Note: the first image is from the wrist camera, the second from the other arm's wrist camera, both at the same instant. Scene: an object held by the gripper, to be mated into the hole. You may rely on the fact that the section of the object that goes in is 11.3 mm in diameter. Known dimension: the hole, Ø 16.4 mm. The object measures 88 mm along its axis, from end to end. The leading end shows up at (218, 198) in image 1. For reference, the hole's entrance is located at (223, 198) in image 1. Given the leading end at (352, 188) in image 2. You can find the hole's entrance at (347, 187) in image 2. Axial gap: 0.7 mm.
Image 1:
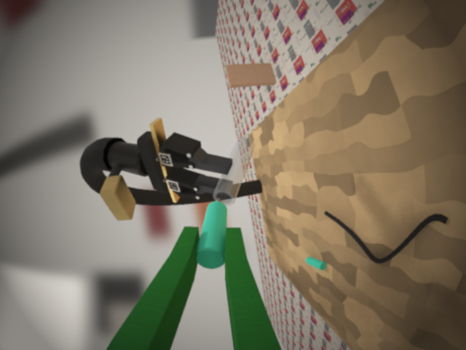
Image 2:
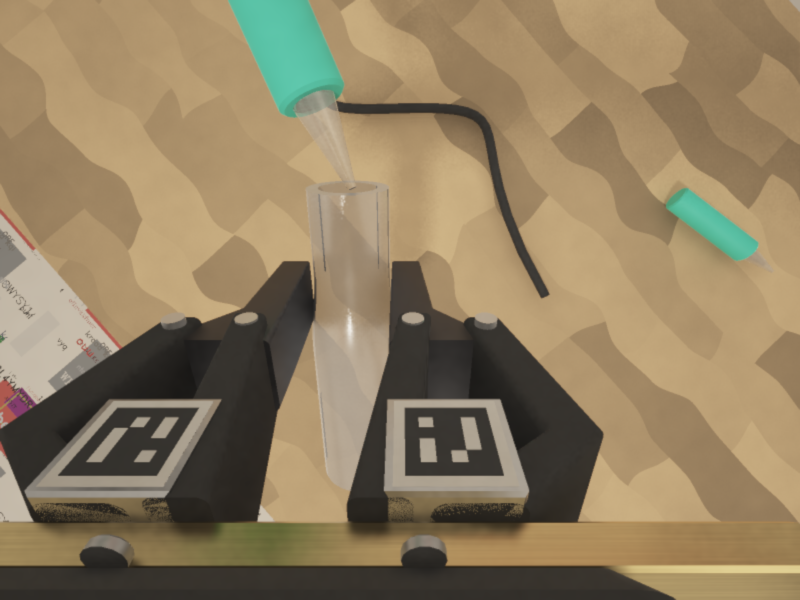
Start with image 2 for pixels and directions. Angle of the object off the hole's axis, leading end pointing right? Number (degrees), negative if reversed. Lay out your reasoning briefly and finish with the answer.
Leading end at (352, 188)
30 mm back along its center line: (302, 76)
If it were straight, that would be at (346, 57)
The difference has a component of 46.5 px left
At about 4.16 px/mm, that's 46.5 / 4.16 = 11.2 mm
Its rear end leans asin(11.2 / 30) = 22° that way, so its leading end points right
Final answer: +22
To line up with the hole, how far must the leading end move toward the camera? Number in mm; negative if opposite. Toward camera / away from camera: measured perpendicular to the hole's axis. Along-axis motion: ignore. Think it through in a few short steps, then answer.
Image 2: leading end at (352, 188), hole at (347, 187)
Image 1: leading end at (218, 198), hole at (223, 198)
Let g be the gap along the axis, d the offset away from image 2's camera, and s the offset to the right in image 2
s ≈ 1.3 mm
In image 2 it looks -0.3 mm out along the axis: 0.98 g + 0.17 d = -0.3
In image 1 it looks -4.5 mm across the axis (right is positive): 0.92 d + 0.4 s = -4.5
Solving: g = 0.6 mm, d = -5.5 mm
Final answer: -5.5
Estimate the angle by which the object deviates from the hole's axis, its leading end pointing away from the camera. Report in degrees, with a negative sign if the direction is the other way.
-19
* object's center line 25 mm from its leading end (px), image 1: (216, 210)
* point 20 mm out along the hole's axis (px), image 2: (343, 107)
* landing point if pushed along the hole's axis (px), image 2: (352, 191)
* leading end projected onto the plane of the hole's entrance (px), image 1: (218, 198)
